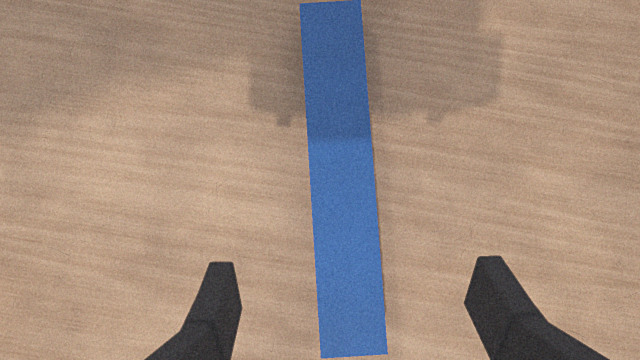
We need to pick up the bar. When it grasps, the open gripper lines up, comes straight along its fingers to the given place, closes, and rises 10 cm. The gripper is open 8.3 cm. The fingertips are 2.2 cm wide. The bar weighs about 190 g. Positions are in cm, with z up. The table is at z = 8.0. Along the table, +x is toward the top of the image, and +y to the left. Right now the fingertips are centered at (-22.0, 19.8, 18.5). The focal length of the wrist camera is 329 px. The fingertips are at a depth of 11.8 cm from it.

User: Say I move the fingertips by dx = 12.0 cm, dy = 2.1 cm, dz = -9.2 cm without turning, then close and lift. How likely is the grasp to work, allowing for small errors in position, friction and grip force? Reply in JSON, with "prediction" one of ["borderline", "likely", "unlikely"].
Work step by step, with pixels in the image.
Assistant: Open fingertips: (244, 69) and (368, 66)
Their height above the table: 1.3 cm
Way in: clear.
The fingers overlap it by 2.1 cm from their tips.
Width at the pads: 4.3 cm
Once gripped, the pads press on it about 10° from head-on.
Weight: about 190 g
Center of mass: (340, 173)
The pads can hold that.
Answer: {"prediction": "likely"}

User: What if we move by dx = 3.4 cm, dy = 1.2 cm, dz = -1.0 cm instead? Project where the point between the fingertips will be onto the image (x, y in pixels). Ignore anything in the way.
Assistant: (321, 190)

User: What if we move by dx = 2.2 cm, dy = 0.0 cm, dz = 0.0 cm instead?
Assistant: (353, 221)

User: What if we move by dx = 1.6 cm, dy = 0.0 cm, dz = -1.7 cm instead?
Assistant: (350, 233)

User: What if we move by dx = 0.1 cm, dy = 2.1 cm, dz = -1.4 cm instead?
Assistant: (297, 272)
